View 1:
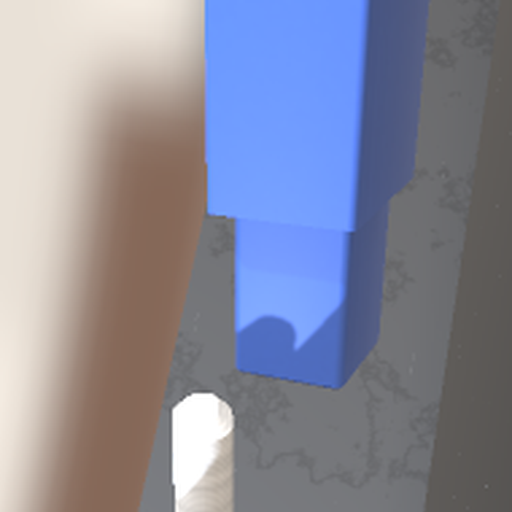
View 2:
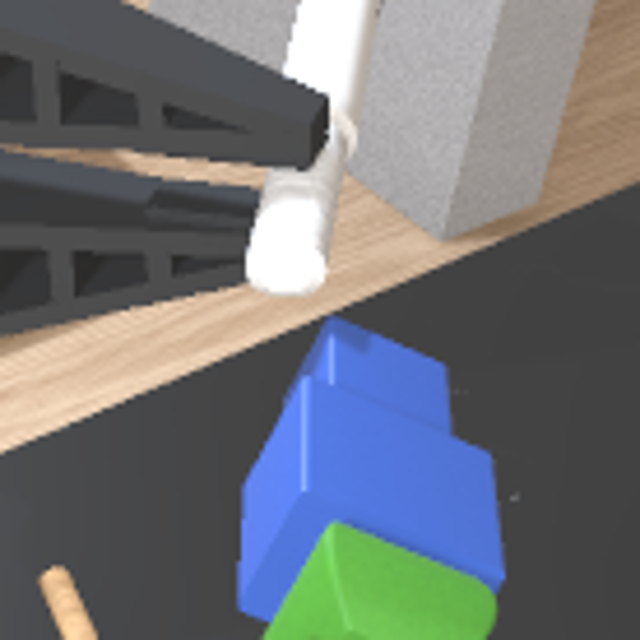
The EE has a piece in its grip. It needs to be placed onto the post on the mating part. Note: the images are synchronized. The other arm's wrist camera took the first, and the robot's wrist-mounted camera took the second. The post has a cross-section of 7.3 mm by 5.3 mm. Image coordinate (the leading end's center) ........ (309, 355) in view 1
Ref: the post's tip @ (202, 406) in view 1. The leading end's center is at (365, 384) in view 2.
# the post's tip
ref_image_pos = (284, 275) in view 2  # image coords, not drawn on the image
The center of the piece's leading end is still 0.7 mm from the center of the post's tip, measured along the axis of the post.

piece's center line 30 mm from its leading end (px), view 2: (370, 571)
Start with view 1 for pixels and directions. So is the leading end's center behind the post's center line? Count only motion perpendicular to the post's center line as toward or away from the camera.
yes
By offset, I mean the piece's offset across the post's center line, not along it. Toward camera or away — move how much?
8.0 mm toward the camera.
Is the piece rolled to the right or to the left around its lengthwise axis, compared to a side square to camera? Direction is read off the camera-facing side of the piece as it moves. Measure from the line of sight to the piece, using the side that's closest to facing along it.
left
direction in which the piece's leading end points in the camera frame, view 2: [0.00, -0.64, 0.77]
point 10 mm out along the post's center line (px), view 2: (273, 329)
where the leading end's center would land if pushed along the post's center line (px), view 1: (309, 362)
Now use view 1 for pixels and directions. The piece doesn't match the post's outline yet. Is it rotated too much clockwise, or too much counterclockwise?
It's rotated too much clockwise.
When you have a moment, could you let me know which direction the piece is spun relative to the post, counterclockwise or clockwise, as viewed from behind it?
Clockwise
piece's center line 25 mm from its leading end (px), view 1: (321, 71)
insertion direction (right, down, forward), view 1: [0.01, 0.83, 0.56]
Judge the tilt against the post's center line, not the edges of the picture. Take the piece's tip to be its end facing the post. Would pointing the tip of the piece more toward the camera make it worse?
Yes
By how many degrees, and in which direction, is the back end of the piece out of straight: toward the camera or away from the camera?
5°, away from the camera
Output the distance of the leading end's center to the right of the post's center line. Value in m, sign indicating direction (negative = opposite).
0.0095
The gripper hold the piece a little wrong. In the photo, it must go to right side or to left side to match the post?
Left side
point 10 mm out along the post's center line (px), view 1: (200, 302)
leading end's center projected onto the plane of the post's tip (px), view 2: (365, 380)
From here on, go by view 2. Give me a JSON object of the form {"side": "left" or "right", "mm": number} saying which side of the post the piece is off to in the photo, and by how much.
{"side": "right", "mm": 8.8}
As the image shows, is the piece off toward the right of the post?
Yes
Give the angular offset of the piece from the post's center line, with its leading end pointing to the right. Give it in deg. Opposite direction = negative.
-5
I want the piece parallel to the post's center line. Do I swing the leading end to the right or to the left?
right
